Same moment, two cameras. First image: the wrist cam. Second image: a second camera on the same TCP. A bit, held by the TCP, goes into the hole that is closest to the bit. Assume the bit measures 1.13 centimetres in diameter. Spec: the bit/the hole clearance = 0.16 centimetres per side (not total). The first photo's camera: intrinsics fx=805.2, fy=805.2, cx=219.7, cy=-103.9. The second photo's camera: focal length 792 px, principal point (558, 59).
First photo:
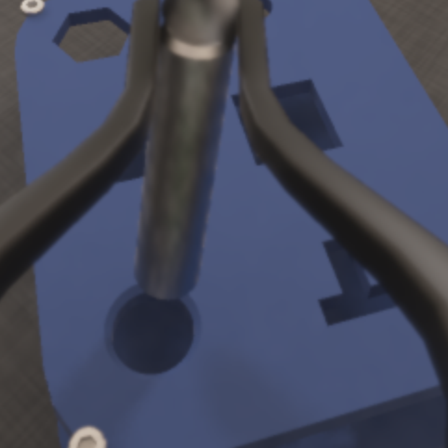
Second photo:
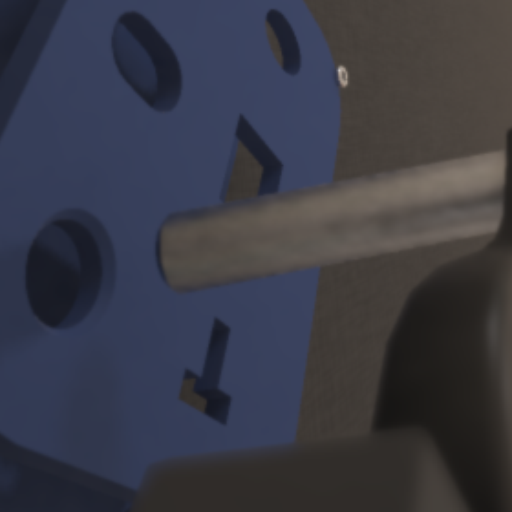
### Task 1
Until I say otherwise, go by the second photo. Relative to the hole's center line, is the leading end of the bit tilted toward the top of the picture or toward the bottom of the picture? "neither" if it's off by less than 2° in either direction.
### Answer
down
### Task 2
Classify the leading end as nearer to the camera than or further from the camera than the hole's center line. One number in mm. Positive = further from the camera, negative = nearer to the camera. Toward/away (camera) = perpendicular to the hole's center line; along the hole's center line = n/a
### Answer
+4
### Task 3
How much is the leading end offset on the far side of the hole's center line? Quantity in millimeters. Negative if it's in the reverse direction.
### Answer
+4
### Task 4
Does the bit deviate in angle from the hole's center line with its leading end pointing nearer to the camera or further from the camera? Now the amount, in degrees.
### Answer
11° nearer
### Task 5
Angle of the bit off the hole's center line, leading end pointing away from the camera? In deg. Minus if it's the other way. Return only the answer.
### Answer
-11
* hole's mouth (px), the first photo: (152, 327)
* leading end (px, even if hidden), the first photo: (166, 275)
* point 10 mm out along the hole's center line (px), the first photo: (151, 297)
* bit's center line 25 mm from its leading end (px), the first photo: (180, 164)
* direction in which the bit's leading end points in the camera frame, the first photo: [-0.12, 0.90, 0.42]
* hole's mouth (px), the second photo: (74, 271)
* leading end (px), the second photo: (169, 254)
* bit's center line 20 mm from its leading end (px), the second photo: (315, 226)
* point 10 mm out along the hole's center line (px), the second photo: (143, 261)
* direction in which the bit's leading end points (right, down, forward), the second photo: [-0.98, 0.17, -0.11]
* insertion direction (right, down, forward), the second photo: [-0.98, 0.16, 0.09]
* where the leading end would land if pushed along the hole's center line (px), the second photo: (94, 265)
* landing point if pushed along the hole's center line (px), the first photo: (167, 309)
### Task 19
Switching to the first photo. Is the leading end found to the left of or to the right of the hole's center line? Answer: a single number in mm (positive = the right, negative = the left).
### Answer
+3
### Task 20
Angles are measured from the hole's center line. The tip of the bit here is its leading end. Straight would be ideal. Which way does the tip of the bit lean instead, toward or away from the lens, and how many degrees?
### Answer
Toward the lens, 9°
